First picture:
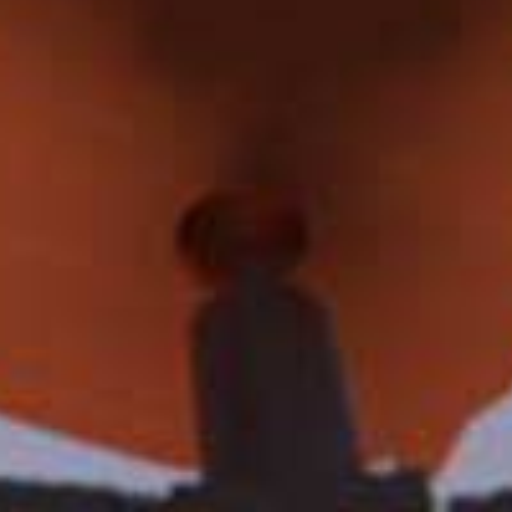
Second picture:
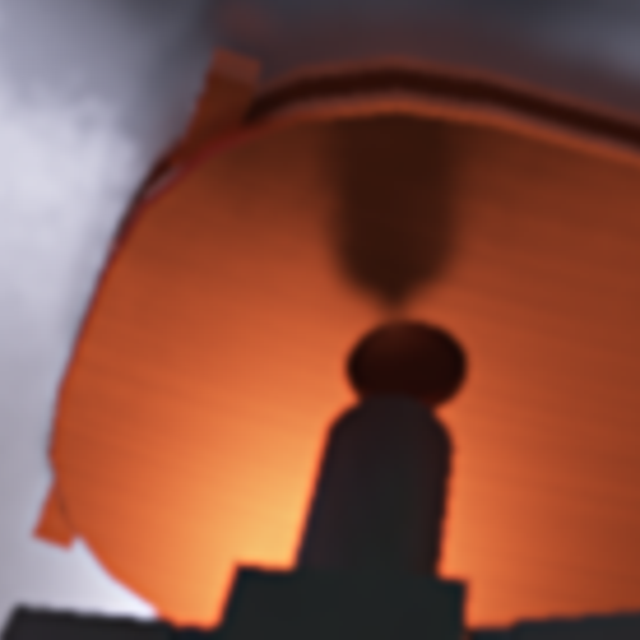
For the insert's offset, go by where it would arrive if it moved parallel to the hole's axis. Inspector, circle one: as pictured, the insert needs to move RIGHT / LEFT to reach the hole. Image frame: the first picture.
Left
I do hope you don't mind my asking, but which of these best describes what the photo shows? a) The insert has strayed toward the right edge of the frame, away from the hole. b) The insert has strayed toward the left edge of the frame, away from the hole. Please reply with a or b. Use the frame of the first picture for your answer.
a
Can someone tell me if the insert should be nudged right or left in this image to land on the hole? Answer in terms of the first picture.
It should be nudged left.
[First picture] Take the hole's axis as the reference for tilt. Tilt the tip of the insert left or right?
Right
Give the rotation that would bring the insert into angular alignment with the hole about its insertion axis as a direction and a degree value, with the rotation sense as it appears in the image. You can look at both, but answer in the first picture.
clockwise 19.4 deg
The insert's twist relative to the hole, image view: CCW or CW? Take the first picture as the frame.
CCW
